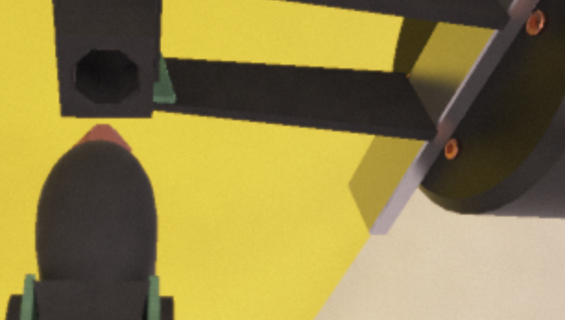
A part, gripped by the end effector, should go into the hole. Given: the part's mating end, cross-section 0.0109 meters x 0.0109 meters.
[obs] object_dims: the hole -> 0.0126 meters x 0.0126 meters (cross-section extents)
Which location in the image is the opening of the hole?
(105, 79)

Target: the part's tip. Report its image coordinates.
(102, 134)

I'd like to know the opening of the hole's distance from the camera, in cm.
17.1 cm

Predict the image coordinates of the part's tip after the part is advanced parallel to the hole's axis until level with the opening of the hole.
(105, 79)
